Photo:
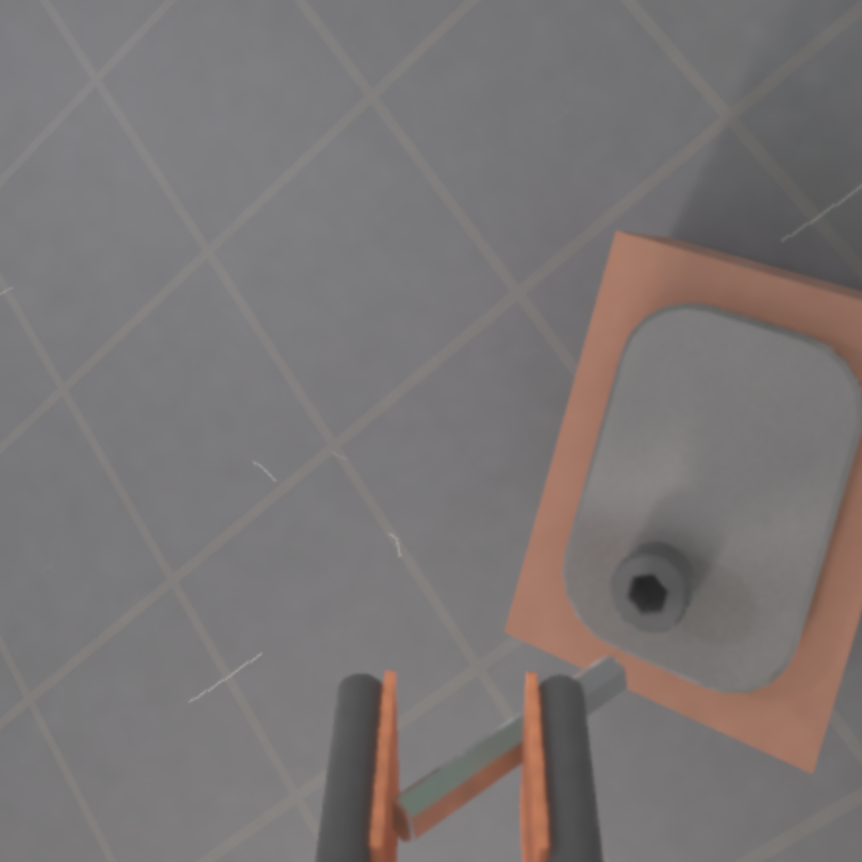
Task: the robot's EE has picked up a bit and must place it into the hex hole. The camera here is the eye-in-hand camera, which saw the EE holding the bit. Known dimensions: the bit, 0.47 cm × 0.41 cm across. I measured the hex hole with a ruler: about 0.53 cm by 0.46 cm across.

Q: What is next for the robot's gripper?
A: Tilt the bit's rear end 26° right and 11° up in the image, pivoting on its leading end. Roll it 18° clockwise, as seen from its rear end. Shift the bit 3 mm right and 8 mm up in the image. Then slide it straight in.
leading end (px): (614, 672)
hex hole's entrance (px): (647, 594)
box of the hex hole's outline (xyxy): [628, 575, 666, 613]
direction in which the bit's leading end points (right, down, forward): [0.74, -0.16, 0.65]
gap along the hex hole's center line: 7 mm
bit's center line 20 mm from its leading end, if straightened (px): (567, 741)
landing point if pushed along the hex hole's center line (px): (628, 652)
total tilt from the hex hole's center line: 29°
